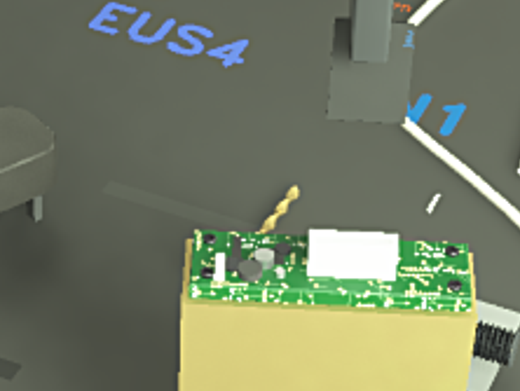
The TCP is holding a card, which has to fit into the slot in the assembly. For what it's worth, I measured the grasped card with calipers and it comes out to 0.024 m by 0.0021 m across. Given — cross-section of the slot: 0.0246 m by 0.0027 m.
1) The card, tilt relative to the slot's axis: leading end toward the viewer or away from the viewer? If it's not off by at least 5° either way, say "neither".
Toward
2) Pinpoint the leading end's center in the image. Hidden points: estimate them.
(366, 120)
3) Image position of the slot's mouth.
(354, 238)
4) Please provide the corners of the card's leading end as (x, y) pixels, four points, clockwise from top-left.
(326, 116), (405, 121), (405, 124), (326, 119)
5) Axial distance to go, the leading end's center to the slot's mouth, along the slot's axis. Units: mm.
44.3 mm
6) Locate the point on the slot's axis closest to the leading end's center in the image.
(365, 126)
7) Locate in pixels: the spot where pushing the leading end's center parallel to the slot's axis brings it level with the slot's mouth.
(355, 232)
